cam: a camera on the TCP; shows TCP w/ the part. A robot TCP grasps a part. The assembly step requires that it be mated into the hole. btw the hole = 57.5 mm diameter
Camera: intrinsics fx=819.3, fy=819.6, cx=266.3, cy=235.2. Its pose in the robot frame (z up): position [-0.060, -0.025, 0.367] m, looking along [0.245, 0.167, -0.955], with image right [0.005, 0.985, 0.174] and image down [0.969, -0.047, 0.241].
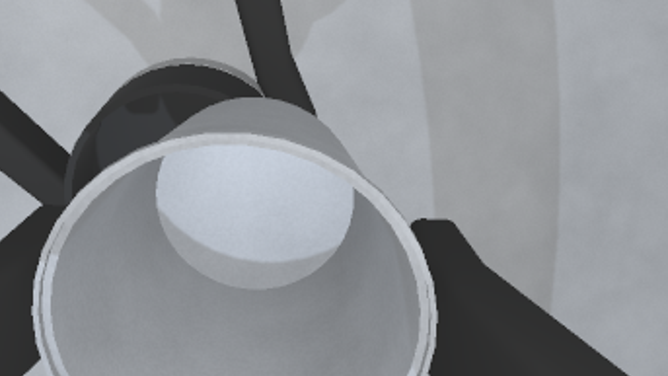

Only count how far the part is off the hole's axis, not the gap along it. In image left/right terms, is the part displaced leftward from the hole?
No

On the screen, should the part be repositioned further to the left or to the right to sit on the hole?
It should be repositioned further to the left.
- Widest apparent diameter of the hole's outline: 218 px
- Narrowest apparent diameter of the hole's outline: 202 px
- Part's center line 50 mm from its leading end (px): (240, 286)
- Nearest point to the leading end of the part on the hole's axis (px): (174, 219)
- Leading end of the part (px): (254, 198)
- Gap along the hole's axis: 14.7 mm

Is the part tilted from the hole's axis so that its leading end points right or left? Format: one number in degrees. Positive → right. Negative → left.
2

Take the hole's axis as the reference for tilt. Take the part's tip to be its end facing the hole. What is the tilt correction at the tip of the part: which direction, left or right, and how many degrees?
Left, 2°

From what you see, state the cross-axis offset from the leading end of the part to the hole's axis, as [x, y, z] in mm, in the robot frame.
[5.4, -19.5, -4.3]
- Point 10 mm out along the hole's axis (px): (176, 213)

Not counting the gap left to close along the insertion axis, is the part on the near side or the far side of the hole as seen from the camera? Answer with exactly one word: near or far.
near

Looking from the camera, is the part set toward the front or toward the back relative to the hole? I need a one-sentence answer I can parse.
It is set toward the front.

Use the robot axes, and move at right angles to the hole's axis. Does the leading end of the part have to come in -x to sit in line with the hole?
No
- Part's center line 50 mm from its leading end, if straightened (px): (249, 286)
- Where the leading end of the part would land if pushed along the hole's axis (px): (255, 179)

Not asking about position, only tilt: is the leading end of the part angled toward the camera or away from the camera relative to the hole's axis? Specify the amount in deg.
0 deg
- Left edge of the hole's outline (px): (72, 178)
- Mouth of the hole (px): (180, 199)
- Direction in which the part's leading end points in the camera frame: [0.04, -0.37, 0.93]

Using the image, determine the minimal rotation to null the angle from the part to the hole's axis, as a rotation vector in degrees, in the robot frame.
[-2, 0, 0]
